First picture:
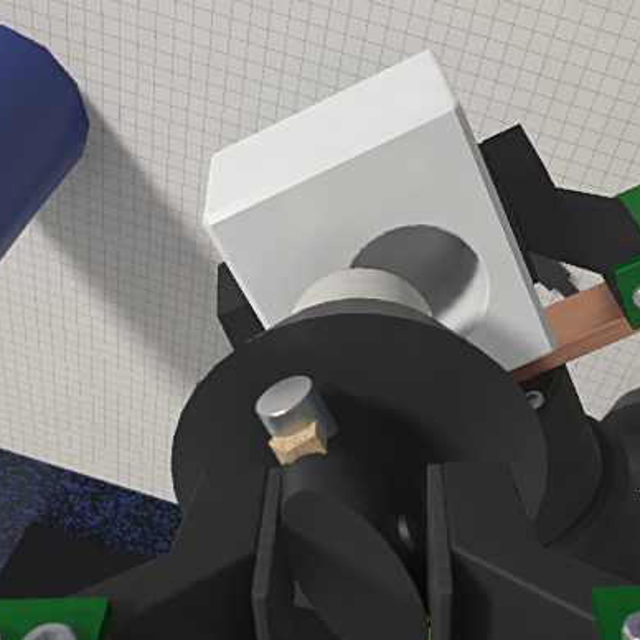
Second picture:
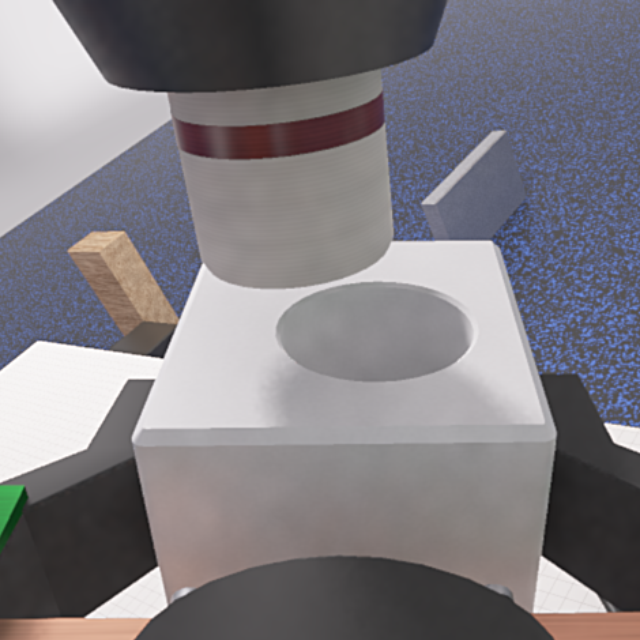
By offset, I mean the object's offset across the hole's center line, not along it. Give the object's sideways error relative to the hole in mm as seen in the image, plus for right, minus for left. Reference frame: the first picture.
-11.8 mm

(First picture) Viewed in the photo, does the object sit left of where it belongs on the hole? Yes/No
Yes

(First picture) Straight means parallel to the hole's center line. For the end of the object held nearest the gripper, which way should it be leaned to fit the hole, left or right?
right
